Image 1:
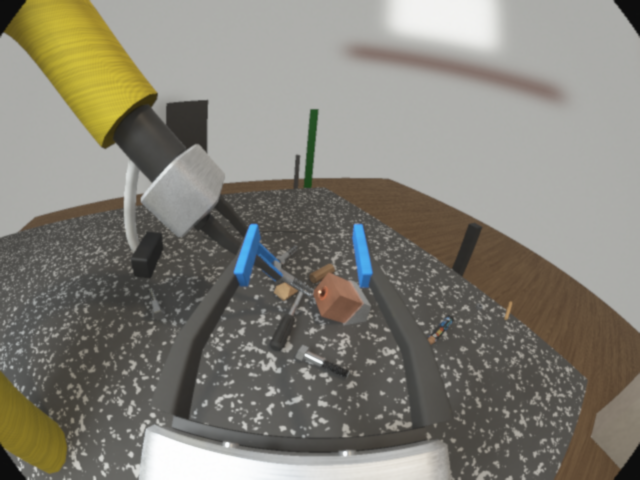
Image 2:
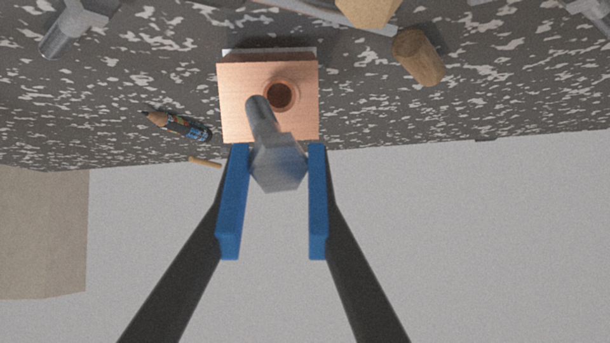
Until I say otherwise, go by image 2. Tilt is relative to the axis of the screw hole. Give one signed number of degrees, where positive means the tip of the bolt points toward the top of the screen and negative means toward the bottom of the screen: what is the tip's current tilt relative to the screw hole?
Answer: 5.5

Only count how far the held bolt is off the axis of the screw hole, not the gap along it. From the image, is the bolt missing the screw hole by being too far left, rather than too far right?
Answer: Yes

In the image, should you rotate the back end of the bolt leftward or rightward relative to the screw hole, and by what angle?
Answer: Leftward, 9.9°

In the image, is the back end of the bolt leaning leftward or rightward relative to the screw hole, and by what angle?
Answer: Rightward, 9.9°
